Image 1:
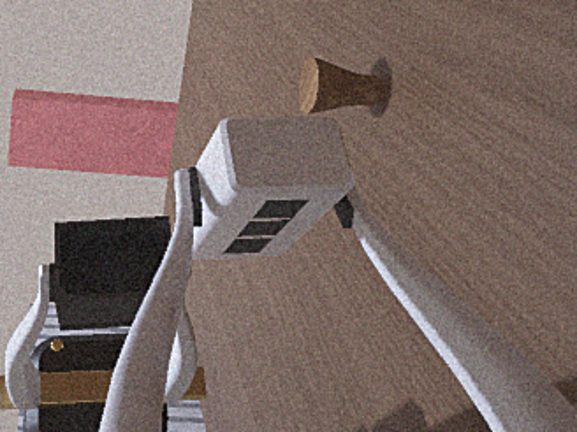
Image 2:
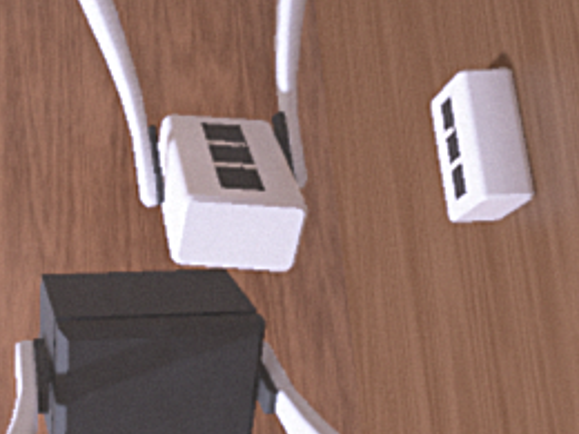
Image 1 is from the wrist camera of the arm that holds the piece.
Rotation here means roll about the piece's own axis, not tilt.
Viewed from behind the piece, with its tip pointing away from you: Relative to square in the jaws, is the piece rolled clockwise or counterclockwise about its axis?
Counterclockwise
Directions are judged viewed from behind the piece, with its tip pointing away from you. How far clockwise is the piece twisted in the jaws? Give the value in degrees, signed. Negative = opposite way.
-6
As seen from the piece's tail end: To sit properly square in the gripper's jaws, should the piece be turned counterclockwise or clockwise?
Clockwise
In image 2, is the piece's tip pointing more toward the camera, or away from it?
Toward
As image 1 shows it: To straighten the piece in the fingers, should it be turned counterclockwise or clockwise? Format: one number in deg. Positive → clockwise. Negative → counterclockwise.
+6
